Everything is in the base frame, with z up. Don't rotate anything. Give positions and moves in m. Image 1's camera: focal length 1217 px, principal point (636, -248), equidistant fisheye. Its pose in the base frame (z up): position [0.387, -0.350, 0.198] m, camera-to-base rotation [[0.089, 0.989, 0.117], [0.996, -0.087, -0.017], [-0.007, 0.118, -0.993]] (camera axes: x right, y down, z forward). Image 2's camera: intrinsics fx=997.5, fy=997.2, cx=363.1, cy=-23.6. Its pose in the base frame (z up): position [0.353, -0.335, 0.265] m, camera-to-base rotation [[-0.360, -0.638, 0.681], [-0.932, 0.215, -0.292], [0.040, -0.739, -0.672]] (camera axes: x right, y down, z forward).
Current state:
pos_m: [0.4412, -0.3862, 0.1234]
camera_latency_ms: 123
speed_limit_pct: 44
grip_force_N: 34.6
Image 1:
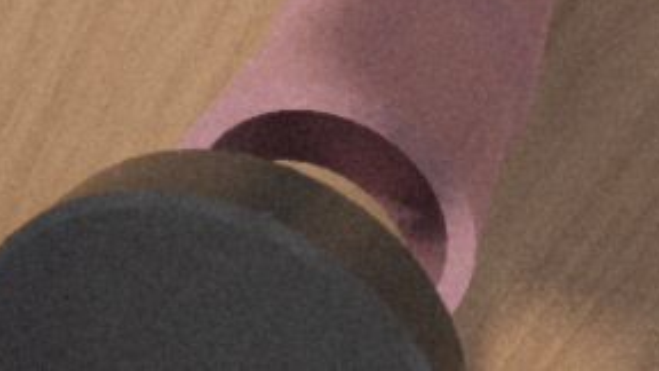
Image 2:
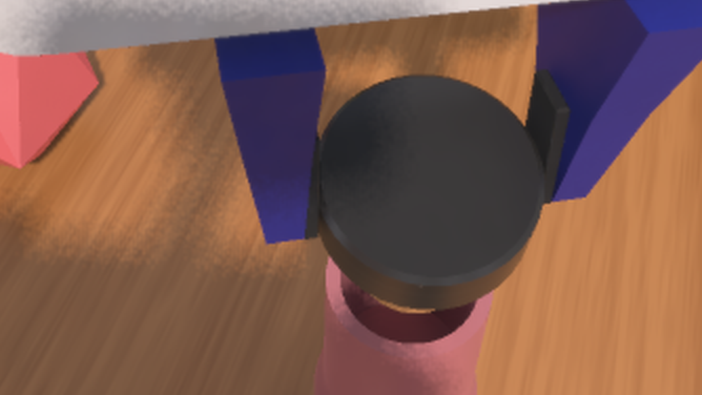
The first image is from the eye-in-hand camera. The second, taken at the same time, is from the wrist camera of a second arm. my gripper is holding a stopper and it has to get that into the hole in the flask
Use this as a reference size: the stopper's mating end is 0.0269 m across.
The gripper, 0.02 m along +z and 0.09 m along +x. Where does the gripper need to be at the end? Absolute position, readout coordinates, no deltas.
[0.5312, -0.3862, 0.1434]
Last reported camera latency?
123 ms
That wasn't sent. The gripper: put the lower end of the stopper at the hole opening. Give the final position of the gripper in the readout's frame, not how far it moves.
[0.4412, -0.3862, 0.1142]
